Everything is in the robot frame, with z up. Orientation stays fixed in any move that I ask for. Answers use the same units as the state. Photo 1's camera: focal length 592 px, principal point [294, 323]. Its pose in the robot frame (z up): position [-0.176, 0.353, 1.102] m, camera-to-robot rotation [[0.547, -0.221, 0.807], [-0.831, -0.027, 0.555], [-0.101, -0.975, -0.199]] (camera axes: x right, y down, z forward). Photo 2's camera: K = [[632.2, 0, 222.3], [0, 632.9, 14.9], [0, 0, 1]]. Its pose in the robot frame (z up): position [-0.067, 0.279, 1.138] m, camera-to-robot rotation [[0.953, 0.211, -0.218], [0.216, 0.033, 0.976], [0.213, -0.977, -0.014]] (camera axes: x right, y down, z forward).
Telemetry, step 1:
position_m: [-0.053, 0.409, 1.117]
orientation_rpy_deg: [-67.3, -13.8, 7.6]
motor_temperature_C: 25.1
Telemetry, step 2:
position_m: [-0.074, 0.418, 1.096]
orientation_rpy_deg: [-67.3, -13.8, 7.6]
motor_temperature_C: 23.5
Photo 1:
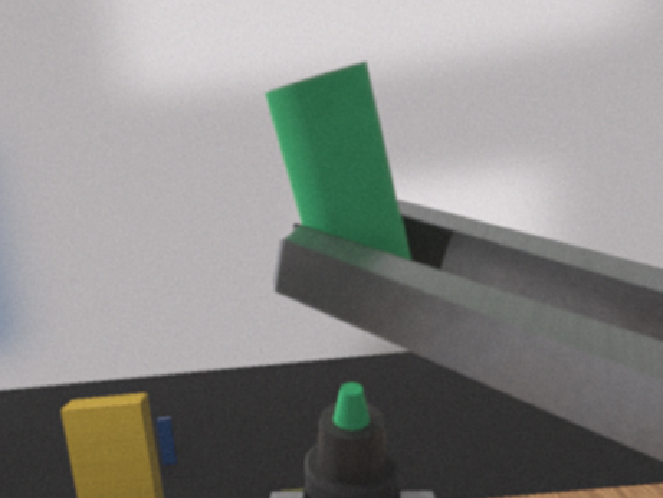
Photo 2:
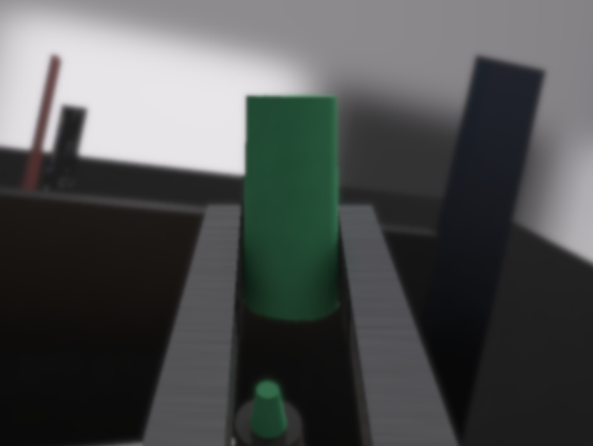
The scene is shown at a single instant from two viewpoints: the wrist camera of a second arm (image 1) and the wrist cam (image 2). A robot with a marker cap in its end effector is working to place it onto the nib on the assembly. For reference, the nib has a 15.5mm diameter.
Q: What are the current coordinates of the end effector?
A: [-0.074, 0.418, 1.096]

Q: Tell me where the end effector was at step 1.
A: [-0.053, 0.409, 1.117]

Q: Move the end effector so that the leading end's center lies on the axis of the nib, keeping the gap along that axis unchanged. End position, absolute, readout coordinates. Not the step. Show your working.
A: Now at [-0.074, 0.418, 1.096]
Move by [-0.005, 0.001, -0.001]
x: -0.074 - 0.005 = -0.079
y: 0.418 + 0.001 = 0.419
z: 1.096 - 0.001 = 1.095
=> [-0.079, 0.419, 1.095]
